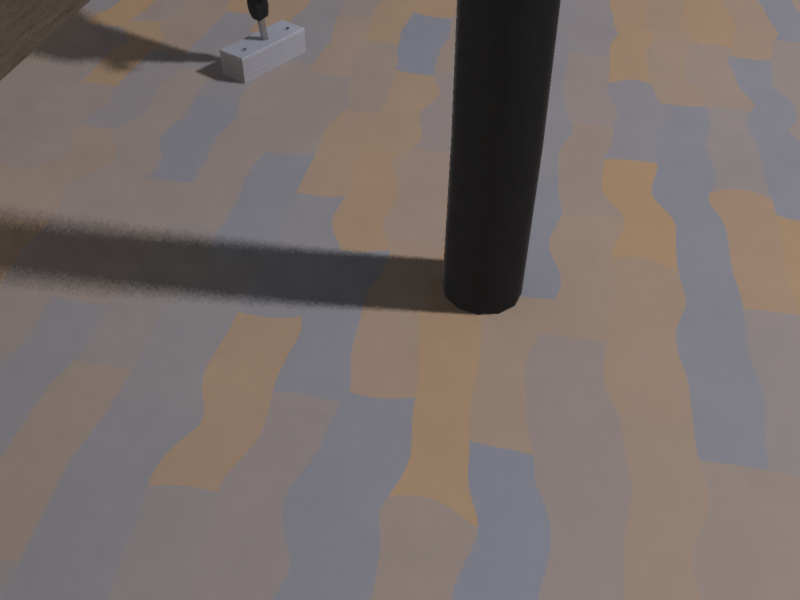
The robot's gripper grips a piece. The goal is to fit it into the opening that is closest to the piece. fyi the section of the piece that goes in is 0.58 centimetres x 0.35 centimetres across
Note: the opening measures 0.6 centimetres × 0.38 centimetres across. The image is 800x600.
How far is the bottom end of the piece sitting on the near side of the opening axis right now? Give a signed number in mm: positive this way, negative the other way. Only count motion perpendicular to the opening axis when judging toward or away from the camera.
0
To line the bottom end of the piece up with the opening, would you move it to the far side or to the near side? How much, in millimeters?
0 mm
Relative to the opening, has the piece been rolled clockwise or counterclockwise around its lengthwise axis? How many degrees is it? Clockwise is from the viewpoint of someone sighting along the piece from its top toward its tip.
Unclear from this view: somewhere between 7° clockwise and 50° counterclockwise. I'd look again from closer, or from another side.
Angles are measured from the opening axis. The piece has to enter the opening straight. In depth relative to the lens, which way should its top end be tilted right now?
Away from the lens
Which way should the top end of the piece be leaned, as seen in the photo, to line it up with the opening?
Right
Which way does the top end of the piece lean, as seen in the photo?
Left
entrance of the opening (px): x=264, y=38
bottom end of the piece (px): x=264, y=38
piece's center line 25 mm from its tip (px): x=258, y=6
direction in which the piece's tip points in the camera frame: [0.07, 0.66, 0.75]
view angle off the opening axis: 65°
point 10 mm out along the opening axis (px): x=263, y=25
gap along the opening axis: 1 mm
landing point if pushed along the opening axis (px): x=264, y=38
